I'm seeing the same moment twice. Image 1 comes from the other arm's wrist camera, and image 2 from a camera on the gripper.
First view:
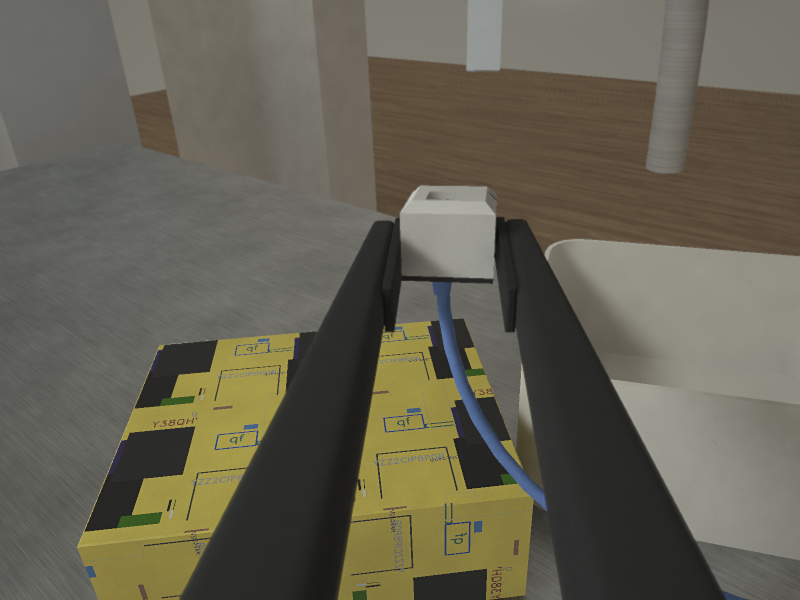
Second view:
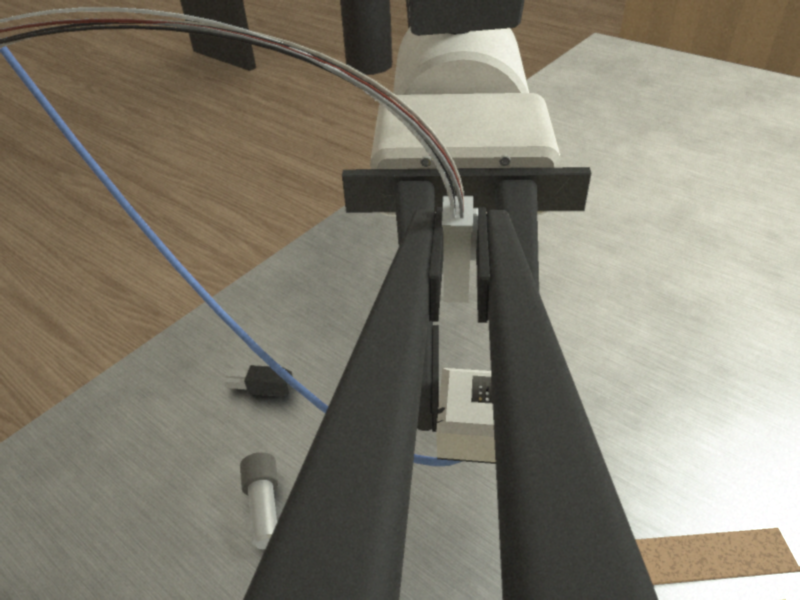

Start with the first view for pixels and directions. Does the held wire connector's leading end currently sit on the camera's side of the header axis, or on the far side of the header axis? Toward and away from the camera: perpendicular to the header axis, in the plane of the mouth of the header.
camera's side
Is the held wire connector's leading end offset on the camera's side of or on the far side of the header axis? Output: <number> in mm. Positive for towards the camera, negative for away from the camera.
13
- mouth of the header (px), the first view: [442, 195]
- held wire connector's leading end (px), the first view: [483, 70]
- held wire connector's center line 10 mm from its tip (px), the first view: [484, 16]
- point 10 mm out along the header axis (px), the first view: [442, 152]
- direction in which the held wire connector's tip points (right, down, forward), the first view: [0.02, 0.93, 0.37]
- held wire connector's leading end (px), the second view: [456, 291]
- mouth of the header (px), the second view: [484, 389]
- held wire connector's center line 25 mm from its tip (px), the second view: [457, 222]
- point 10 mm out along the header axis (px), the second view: [485, 369]
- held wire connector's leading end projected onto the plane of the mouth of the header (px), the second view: [455, 352]
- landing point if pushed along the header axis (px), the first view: [479, 208]
